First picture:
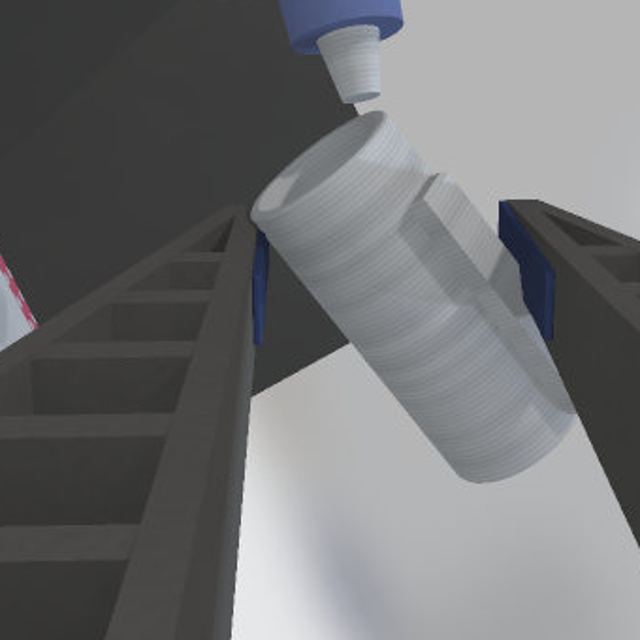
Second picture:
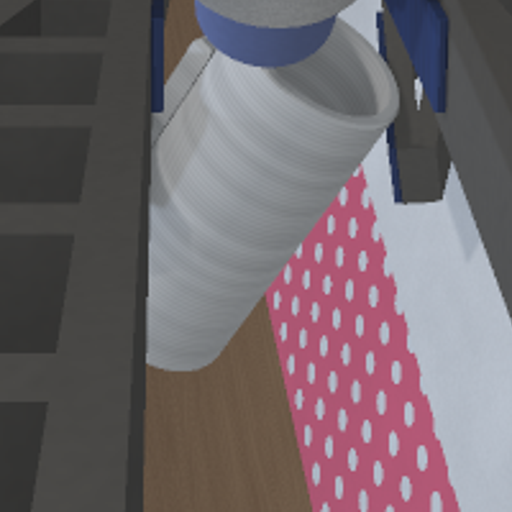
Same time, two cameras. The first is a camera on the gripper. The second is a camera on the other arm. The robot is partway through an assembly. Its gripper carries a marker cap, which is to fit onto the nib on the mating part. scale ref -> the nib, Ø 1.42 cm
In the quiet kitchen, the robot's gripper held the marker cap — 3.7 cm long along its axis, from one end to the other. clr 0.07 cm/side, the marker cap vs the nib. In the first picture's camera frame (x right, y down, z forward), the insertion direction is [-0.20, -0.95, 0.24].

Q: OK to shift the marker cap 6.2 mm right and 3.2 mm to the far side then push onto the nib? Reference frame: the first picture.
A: Not yet. Swing the marker cap's back end 25° left and 23° to the near side, pivoting on its leading end. Then make that move, and push it straight on.
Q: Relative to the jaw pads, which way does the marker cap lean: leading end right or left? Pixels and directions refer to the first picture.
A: Left
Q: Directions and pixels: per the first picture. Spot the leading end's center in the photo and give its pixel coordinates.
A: (316, 162)
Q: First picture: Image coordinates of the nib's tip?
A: (361, 97)
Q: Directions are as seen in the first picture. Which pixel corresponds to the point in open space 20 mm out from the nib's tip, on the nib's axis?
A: (401, 279)
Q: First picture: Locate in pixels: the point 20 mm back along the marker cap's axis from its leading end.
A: (428, 305)
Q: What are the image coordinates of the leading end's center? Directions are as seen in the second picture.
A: (321, 56)
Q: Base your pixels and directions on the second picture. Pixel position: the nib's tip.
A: (261, 46)
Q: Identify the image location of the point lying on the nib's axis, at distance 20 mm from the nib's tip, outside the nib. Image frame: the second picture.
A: (252, 146)
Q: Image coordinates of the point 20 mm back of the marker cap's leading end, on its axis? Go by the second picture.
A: (226, 193)
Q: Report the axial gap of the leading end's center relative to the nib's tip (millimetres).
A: 6.5
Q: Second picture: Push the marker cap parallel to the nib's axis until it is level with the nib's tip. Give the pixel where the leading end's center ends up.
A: (327, 21)
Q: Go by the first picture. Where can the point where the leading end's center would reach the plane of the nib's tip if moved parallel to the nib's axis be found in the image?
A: (304, 103)
